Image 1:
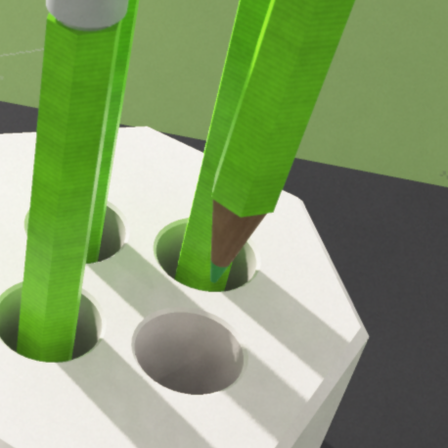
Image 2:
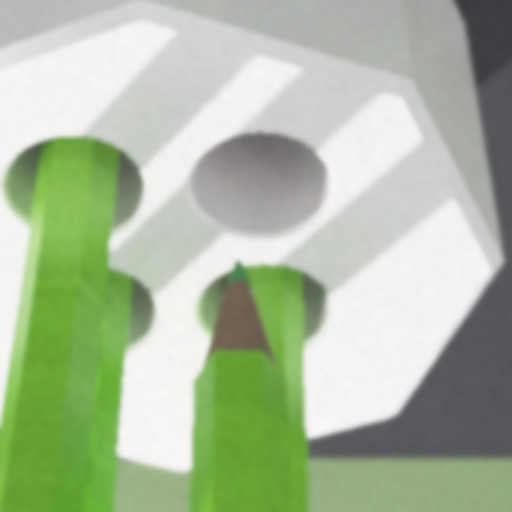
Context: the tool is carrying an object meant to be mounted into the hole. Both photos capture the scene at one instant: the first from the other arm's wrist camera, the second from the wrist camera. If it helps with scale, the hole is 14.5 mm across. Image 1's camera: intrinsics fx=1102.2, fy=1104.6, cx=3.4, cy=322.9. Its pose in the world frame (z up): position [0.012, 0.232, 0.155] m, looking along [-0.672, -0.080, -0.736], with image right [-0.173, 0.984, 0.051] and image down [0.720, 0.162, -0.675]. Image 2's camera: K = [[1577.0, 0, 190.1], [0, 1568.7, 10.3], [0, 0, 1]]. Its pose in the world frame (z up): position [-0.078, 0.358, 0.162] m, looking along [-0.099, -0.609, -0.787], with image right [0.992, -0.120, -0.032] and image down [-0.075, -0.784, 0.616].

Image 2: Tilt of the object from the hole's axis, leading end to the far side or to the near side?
far side
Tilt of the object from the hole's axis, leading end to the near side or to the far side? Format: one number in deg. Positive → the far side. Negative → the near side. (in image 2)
2.9
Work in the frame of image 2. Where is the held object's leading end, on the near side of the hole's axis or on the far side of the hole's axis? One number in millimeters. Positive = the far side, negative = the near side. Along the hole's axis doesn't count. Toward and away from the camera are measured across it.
-1
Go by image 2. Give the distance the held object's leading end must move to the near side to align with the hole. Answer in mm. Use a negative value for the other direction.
-1
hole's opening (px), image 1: (189, 349)
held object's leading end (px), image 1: (213, 280)
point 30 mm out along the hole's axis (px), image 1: (236, 173)
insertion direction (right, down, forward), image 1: [-0.05, 0.67, 0.74]
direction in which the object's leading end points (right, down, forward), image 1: [-0.10, 0.65, 0.75]
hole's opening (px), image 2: (260, 187)
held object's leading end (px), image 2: (238, 262)
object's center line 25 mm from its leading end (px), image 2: (240, 472)
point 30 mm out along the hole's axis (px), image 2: (262, 427)
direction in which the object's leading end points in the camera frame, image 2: [0.02, -0.58, 0.82]
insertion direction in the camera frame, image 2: [0.03, -0.62, 0.79]
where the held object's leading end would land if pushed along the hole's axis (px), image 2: (239, 182)
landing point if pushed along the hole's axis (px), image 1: (197, 339)
